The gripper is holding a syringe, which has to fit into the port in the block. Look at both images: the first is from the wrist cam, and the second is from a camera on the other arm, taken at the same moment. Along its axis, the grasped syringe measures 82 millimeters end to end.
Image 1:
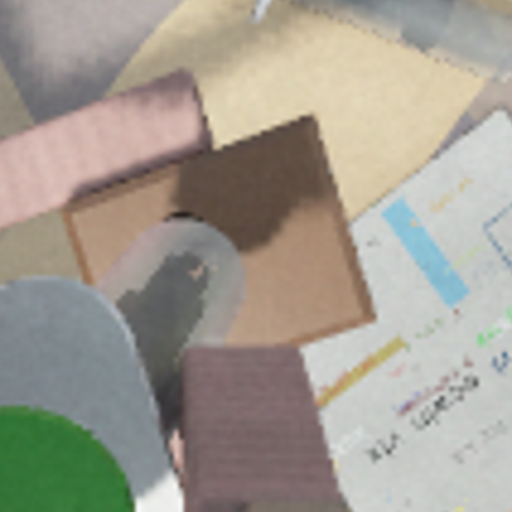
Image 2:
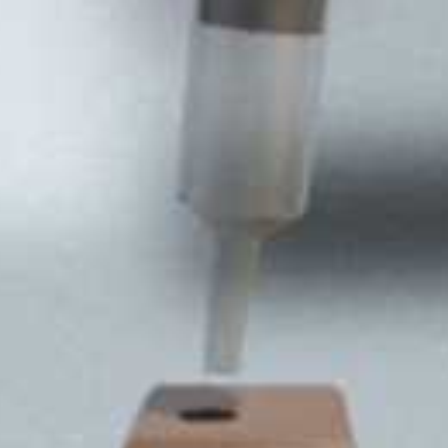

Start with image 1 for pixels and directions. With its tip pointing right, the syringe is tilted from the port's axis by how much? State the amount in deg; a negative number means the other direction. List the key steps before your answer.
Tip at [206, 247]
50 mm back along its center line: [113, 383]
If it were straight, that would be at [164, 288]
The difference has a component of 47.9 px left
At about 12.73 px/mm, that's 47.9 / 12.73 = 3.8 mm
Its tail end leans asin(3.8 / 50) = 4° that way, so its tip points right
Answer: 4
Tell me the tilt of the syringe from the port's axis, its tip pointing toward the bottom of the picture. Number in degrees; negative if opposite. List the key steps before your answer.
Tip at [206, 247]
50 mm back along its center line: [113, 383]
If it were straight, that would be at [164, 288]
The difference has a component of 97.4 px toward the bottom of the picture
At about 12.83 px/mm, that's 97.4 / 12.83 = 7.6 mm
Its tail end leans asin(7.6 / 50) = 9° that way, so its tip points toward the top of the picture
Answer: -9
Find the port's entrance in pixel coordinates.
[181, 243]
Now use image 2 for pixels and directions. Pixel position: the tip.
[220, 370]
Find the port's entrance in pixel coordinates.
[207, 415]
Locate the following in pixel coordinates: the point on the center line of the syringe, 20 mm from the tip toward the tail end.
[243, 165]
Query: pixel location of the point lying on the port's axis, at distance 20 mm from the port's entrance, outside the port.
[207, 208]
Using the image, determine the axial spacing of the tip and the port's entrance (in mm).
4.1 mm
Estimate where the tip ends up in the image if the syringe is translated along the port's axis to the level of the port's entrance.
[220, 409]
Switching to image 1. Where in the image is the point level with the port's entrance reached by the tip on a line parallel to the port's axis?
[209, 244]
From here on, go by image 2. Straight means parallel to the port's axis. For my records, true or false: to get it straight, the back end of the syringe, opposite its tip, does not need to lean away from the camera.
False
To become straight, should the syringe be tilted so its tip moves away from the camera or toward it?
It should be tilted so its tip moves toward the camera.
